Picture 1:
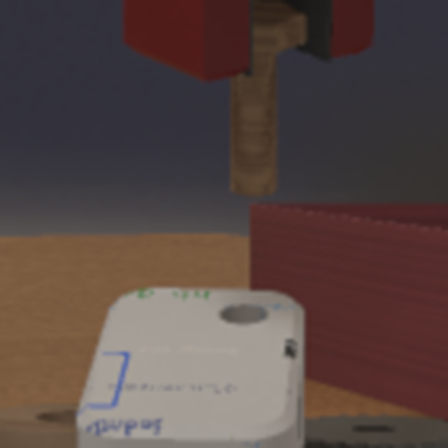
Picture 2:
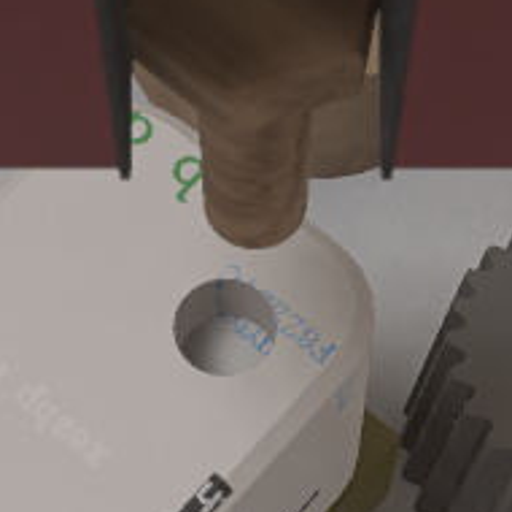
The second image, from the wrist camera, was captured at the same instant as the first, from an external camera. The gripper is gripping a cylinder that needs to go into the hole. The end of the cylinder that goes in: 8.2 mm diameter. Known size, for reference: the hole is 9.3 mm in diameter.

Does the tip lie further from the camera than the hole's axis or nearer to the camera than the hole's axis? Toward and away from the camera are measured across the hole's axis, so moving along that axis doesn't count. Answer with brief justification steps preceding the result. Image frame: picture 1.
Picture 1: tip at (253, 188), hole at (243, 314)
Picture 2: tip at (255, 200), hole at (225, 327)
Let g be the gap along the axis, d the offset away from picture 1's camera, and s the offset to the right in picture 1
s ≈ 2.0 mm
In picture 1 it looks 22.7 mm out along the axis: 0.92 g + 0.4 d = 22.7
In picture 2 it looks 2.9 mm across the axis (right is positive): 0.64 d + 0.77 s = 2.9
Solving: g = 23.7 mm, d = 2.1 mm
Answer: further
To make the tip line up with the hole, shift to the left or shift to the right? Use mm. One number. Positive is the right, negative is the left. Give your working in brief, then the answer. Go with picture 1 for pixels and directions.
Tip at (253, 188), hole at (243, 314)
Gap along the axis ≈ 23.9 mm
Pushed straight in, it lands at (254, 309)
Its miss has a component of 11.0 px to the right
Scale that way ≈ 5.47 px/mm
Offset = 11.0 / 5.47 = 2.0 mm
Answer: -2.0
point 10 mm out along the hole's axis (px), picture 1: (243, 264)
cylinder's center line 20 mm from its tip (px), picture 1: (253, 81)
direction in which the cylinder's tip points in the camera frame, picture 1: [-0.08, 0.90, 0.44]
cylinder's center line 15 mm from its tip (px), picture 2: (255, 106)
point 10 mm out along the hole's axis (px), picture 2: (222, 280)
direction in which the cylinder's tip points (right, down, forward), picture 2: [0.00, 0.21, 0.98]
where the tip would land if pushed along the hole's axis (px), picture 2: (257, 321)
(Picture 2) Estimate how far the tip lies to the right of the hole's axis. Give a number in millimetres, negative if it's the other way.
2.9
